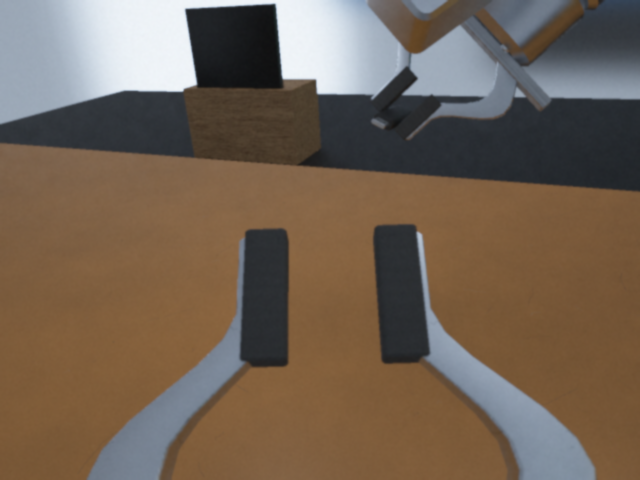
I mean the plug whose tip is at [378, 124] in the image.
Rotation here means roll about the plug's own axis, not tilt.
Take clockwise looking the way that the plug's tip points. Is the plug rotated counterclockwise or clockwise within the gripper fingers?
clockwise
